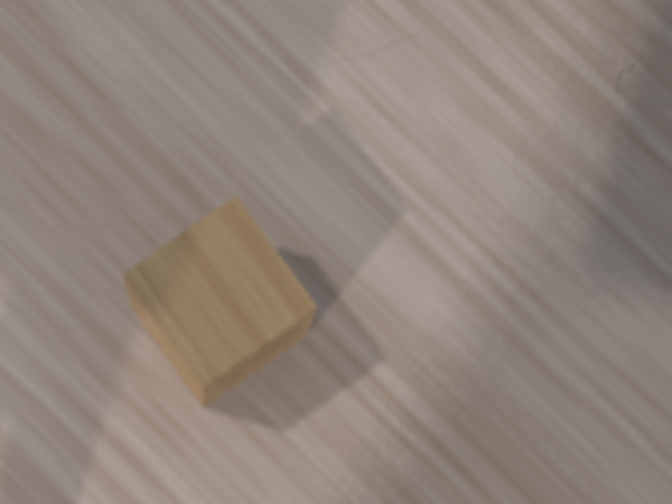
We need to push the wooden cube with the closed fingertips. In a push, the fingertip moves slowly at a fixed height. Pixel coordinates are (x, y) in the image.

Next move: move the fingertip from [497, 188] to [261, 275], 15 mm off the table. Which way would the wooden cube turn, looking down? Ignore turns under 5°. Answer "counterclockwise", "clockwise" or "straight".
straight
